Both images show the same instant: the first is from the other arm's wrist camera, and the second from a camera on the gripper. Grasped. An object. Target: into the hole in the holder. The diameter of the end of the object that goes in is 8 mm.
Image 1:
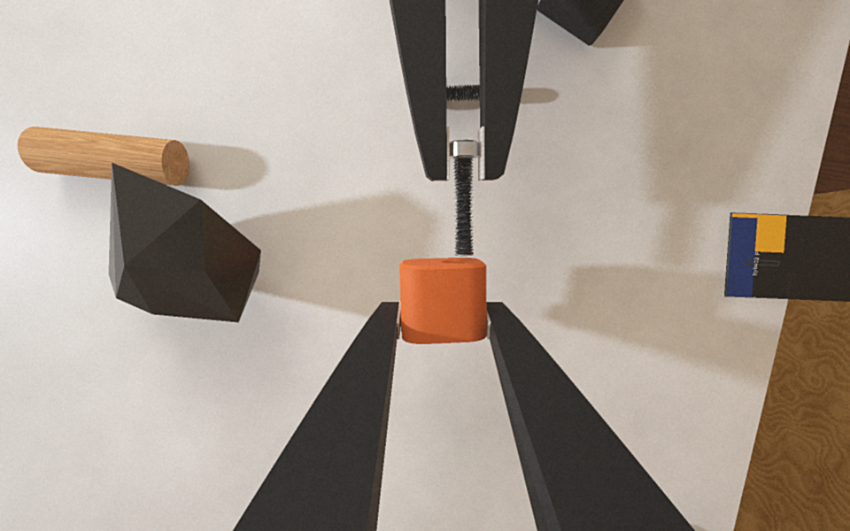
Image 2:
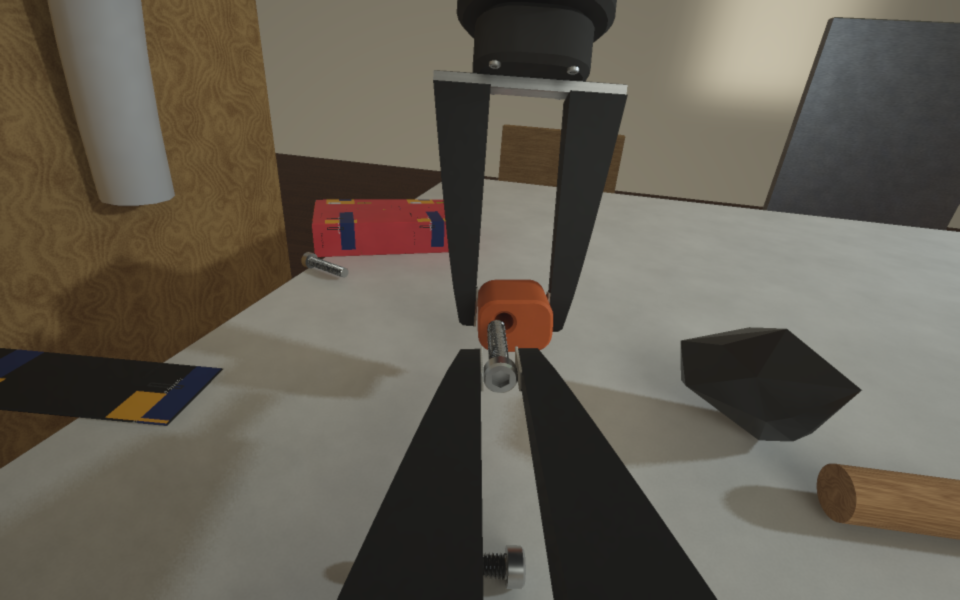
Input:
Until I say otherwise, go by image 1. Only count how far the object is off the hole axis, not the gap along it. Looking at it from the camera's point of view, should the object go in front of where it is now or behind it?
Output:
front

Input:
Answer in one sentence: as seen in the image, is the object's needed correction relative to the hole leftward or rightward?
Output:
Its needed correction is leftward.

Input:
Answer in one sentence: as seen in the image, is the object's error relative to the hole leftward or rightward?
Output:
Its error is rightward.
